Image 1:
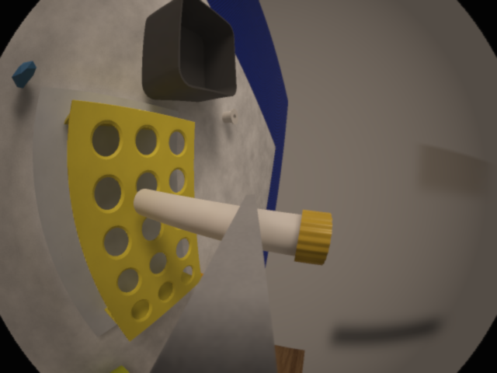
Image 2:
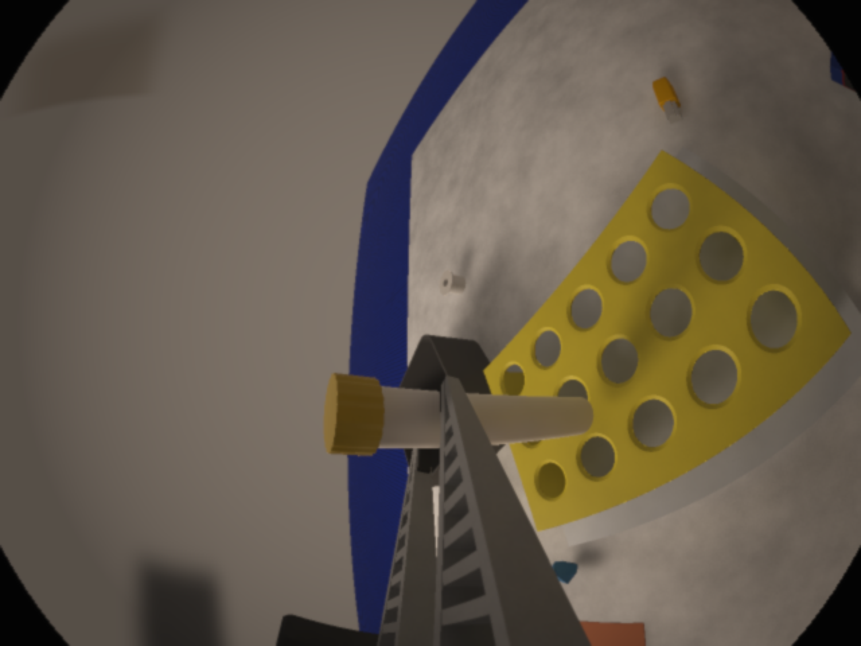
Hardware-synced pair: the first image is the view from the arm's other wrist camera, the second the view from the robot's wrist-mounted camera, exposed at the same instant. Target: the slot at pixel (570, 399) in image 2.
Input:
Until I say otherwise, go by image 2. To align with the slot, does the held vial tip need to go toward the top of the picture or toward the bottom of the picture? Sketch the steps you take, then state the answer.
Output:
Tip at (578, 415), slot at (570, 399)
Gap along the axis ≈ 11.9 mm
Pushed straight in, it lands at (591, 413)
Its miss has a component of 16.9 px toward the bottom of the picture
Scale that way ≈ 1.8 px/mm
Offset = 16.9 / 1.8 = 9.4 mm
Answer: up
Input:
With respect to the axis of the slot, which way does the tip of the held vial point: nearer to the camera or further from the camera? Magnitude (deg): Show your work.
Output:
Tip at (578, 415)
50 mm back along its center line: (507, 419)
If it were straight, that would be at (506, 424)
The difference has a component of 1.2 px nearer to the camera
At about 1.65 px/mm, that's 1.2 / 1.65 = 0.7 mm
Its rear end leans asin(0.7 / 50) = 1° that way, so its tip points further from the camera
Answer: further, 1°
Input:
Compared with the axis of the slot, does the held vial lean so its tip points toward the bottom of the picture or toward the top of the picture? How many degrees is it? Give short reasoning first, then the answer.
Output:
Tip at (578, 415)
50 mm back along its center line: (507, 419)
If it were straight, that would be at (506, 424)
The difference has a component of 5.1 px toward the top of the picture
At about 2.47 px/mm, that's 5.1 / 2.47 = 2.1 mm
Its rear end leans asin(2.1 / 50) = 2° that way, so its tip points toward the bottom of the picture
Answer: down, 2°
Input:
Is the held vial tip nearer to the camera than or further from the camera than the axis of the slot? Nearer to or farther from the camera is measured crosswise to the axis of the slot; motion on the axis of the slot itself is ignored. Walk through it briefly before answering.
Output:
Image 2: tip at (578, 415), slot at (570, 399)
Image 1: tip at (143, 201), slot at (148, 186)
Let g be the gap along the axis, d the offset away from image 2's camera, and s the offset downward in image 2
s ≈ 9.4 mm
In image 2 it looks -4.2 mm out along the axis: 0.6 g + 0.8 d - 0.04 s = -4.2
In image 1 it looks 11.6 mm across the axis (down is positive): -0.98 d - 0.19 s = 11.6
Solving: g = 11.8 mm, d = -13.7 mm
Answer: nearer
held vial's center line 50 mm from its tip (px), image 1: (196, 216)
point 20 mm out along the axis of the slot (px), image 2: (548, 400)
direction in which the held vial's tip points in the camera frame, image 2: [0.88, 0.17, 0.44]
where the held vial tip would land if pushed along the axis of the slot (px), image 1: (135, 199)
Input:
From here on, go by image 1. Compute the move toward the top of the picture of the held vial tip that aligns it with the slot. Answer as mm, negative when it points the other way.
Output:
+12.4
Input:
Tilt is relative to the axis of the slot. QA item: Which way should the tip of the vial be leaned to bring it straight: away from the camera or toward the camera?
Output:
The tip should be leaned 2° away from the camera.
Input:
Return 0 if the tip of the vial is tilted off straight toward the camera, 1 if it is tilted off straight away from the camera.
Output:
0
